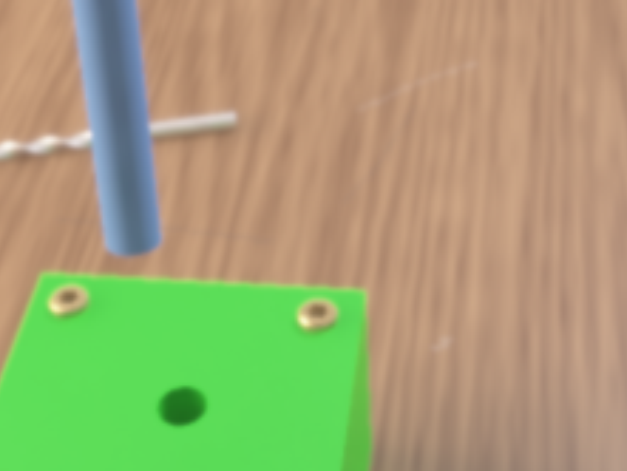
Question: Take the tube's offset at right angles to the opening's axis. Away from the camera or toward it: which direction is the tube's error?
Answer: Away from the camera.
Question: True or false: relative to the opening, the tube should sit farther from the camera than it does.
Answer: False
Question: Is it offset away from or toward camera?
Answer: Away
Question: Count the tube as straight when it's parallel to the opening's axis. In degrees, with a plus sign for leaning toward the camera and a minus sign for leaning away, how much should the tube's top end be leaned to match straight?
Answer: +13°
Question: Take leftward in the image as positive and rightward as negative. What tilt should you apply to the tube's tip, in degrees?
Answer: -5°
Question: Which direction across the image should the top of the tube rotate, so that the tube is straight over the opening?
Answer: Left
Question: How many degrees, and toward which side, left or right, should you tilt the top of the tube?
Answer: 5 degrees, left
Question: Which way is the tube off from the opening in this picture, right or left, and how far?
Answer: Left, 1.4 mm
